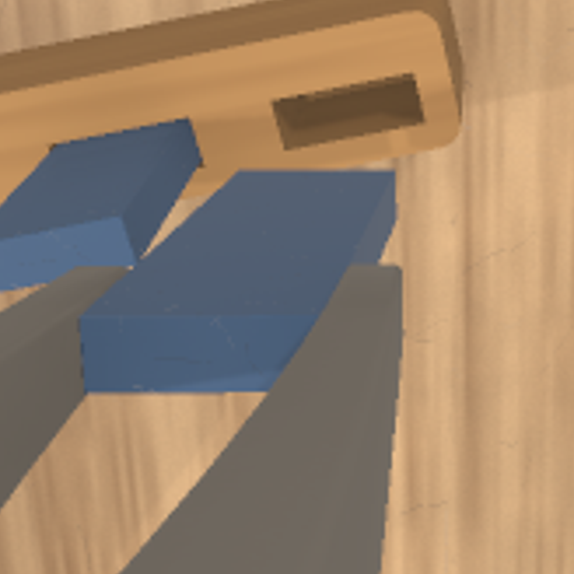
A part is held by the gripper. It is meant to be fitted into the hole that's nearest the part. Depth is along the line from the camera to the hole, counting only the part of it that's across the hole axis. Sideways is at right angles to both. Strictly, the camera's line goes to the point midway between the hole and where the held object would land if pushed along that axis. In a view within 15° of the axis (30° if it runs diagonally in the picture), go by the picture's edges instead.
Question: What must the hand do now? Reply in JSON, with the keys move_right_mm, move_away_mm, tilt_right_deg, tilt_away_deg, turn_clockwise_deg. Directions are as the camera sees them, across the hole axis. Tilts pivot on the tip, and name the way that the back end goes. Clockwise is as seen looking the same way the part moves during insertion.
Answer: {"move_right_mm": 0.5, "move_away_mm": -4.6, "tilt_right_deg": 4, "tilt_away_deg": 8, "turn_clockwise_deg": -11}
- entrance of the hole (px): [348, 112]
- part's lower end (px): [318, 195]
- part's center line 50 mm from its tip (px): [258, 277]
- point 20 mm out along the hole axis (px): [337, 146]
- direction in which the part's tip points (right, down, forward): [-0.01, -0.20, 0.98]
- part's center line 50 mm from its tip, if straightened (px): [272, 333]
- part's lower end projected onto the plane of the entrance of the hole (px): [339, 132]
